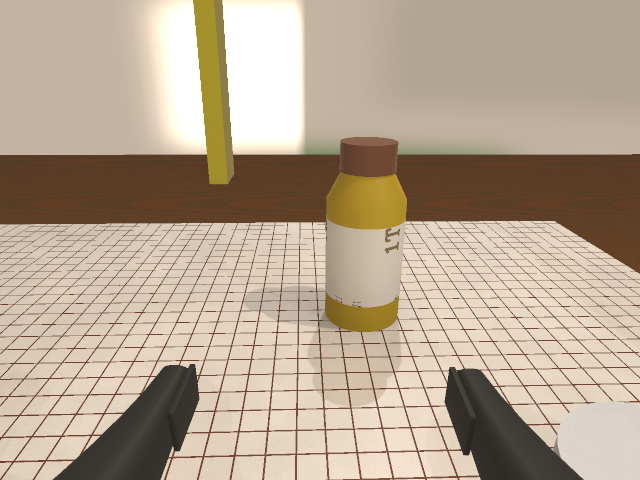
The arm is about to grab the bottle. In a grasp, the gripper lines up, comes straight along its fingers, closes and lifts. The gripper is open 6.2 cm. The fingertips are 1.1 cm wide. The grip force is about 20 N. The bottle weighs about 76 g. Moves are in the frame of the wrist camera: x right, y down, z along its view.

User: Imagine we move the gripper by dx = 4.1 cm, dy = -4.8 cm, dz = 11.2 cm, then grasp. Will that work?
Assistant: No
